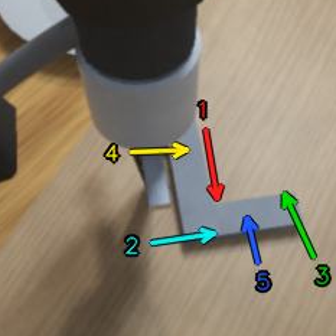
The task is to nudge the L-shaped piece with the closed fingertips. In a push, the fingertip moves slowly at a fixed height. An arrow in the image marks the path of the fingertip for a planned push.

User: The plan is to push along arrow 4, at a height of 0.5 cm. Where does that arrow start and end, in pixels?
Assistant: From (131, 152) to (186, 149)

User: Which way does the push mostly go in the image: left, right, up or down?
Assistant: right

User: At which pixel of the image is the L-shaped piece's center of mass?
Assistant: (215, 192)

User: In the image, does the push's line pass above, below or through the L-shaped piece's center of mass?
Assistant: Above it

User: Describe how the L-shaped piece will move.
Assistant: It slides, and turns clockwise by about 15° (seen from above).
